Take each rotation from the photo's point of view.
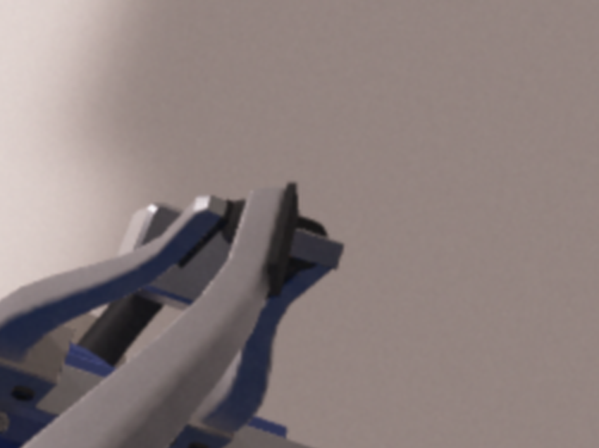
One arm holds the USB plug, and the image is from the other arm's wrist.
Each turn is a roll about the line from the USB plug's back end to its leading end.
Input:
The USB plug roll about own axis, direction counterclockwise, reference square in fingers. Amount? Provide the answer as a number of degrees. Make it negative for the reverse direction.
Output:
5.1
